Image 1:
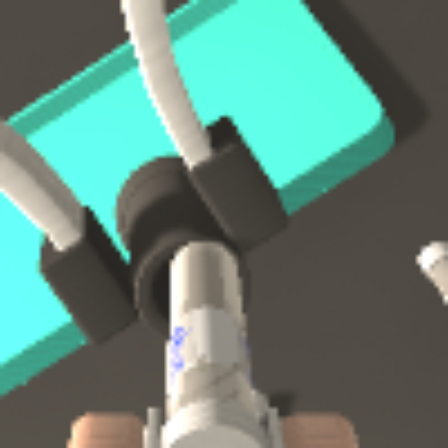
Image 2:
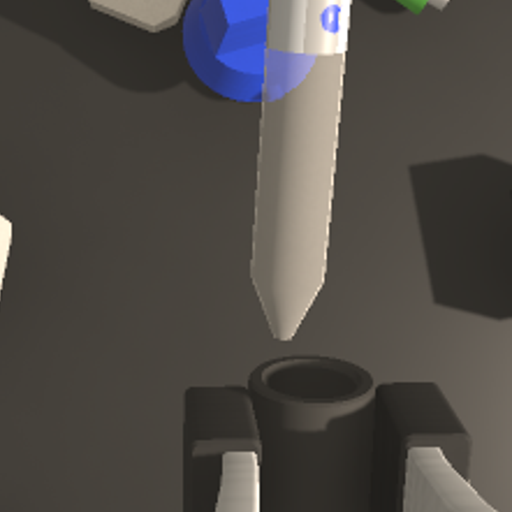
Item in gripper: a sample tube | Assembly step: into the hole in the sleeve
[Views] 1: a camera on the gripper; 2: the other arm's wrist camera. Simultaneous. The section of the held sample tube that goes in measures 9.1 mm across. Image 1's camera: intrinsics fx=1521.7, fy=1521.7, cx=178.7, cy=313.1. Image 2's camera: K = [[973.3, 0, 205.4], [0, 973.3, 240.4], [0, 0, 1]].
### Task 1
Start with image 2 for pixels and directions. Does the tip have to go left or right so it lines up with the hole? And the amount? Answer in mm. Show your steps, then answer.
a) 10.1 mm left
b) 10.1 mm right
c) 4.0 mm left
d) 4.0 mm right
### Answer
Tip at (282,336), hole at (311,378)
Gap along the axis ≈ 8.8 mm
Pushed straight in, it lands at (281,400)
Its miss has a component of 30.2 px left
Scale that way ≈ 7.54 px/mm
Offset = 30.2 / 7.54 = 4.0 mm
Final answer: d
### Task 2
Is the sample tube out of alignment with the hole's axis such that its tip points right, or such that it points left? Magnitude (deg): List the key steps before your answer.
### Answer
Tip at (282,336)
30 mm back along its center line: (301,103)
If it were straight, that would be at (289,99)
The difference has a component of 12.4 px right
At about 8.51 px/mm, that's 12.4 / 8.51 = 1.5 mm
Its tail end leans asin(1.5 / 30) = 3° that way, so its tip points left
Final answer: left, 3 degrees
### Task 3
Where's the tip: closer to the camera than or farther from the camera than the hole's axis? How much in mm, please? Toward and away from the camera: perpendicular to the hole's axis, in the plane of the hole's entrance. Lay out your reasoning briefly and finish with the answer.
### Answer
Image 2: tip at (282,336), hole at (311,378)
Image 1: tip at (203,256), hole at (193,292)
Let g be the gap along the axis, d the offset away from image 2's camera, and s the offset to the right in image 2
s ≈ -4.0 mm
In image 2 it looks 5.0 mm out along the axis: 0.92 g + 0.39 d + 0.01 s = 5.0
In image 1 it looks -4.6 mm out along the axis: 0.37 g + 0.91 d + 0.17 s = -4.6
Solving: g = 8.8 mm, d = -7.9 mm
Final answer: closer, 7.9 mm
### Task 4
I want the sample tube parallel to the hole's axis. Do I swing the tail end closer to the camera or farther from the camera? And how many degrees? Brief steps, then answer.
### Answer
If it were straight, the sample tube would be seen about 69° from end-on
It's seen about 65° from end-on
Its tail end leans 69 - 65 = 4° closer to the camera, so its tip points farther from the camera
Final answer: farther, 4 degrees
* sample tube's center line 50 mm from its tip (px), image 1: (210,386)
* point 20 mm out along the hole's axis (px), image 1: (205,344)
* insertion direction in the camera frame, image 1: [-0.08, -0.37, 0.93]
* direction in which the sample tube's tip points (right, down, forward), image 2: [-0.05, 0.94, 0.34]
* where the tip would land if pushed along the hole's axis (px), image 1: (197,235)
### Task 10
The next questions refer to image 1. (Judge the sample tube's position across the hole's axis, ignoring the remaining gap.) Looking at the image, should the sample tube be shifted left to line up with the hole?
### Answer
Yes
